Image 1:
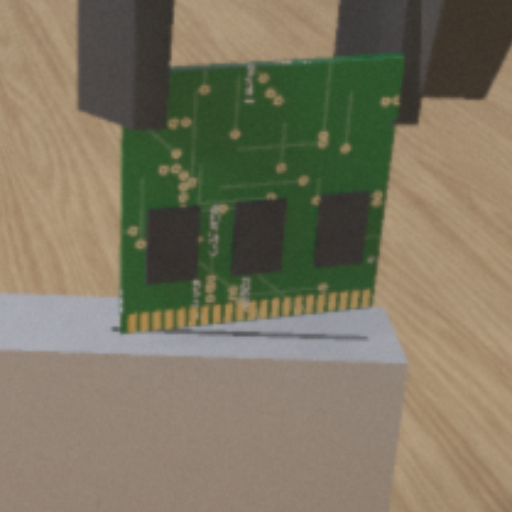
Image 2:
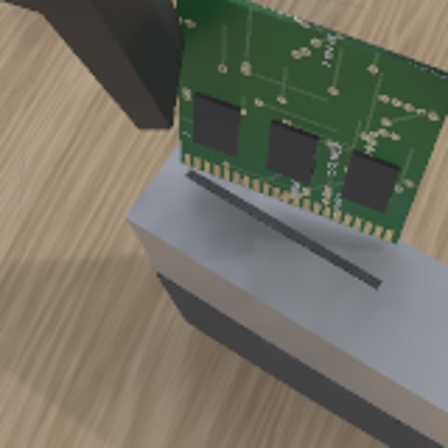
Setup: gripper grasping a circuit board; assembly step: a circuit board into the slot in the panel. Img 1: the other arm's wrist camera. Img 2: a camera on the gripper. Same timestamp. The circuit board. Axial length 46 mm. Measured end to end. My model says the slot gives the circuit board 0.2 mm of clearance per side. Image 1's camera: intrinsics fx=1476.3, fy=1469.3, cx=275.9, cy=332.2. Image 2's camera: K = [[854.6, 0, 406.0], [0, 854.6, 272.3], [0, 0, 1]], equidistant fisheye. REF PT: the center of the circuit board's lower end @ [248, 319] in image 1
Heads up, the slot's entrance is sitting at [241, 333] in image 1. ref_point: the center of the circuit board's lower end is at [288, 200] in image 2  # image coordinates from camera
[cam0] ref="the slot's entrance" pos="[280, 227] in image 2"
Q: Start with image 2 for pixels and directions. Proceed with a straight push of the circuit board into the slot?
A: No. Tilt the circuit board's rear end 9° to the left and 7° nearer to the camera, pivoting on its leading end. Twist it 12° clockwise, as seen from its rear end. Shift the circuit board 2 mm to the left and 3 mm nearer to the camera. Then slide it straight in.
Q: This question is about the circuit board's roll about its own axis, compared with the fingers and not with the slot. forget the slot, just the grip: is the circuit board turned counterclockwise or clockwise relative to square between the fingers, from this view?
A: clockwise
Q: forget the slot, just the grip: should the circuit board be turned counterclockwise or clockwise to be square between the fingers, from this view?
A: counterclockwise
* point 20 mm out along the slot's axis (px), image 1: [250, 223]
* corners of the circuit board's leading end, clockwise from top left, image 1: [120, 329], [367, 303], [370, 308], [122, 335]
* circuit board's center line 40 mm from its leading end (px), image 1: [263, 101]
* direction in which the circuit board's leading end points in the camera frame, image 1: [-0.07, 0.82, 0.57]
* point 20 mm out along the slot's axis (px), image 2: [272, 182]
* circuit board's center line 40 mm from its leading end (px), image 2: [311, 56]
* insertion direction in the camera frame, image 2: [-0.07, 0.32, 0.94]
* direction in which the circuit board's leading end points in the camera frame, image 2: [-0.20, 0.46, 0.87]
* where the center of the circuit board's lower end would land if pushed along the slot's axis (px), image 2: [289, 209]
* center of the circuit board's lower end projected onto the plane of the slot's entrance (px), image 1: [246, 343]
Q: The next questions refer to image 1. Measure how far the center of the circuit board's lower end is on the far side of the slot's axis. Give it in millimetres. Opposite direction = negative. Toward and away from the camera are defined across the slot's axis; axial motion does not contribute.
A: -4
